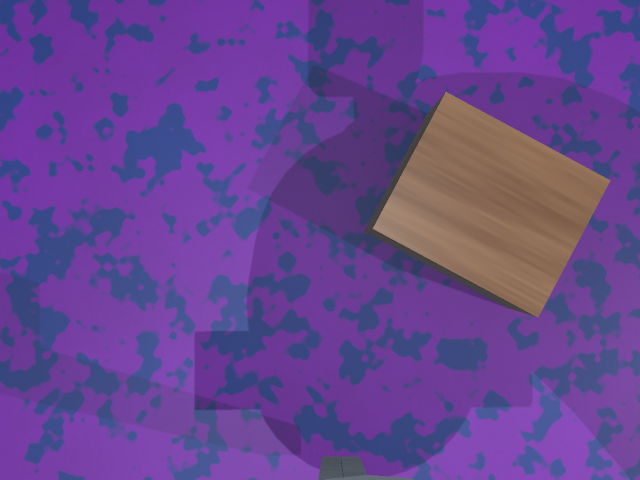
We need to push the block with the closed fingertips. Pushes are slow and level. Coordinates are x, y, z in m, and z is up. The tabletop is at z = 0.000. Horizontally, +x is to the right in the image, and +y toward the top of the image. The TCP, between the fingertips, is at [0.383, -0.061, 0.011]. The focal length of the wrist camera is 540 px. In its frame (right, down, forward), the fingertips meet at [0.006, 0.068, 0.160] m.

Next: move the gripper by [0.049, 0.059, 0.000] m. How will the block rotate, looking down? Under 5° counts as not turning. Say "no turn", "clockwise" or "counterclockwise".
counterclockwise
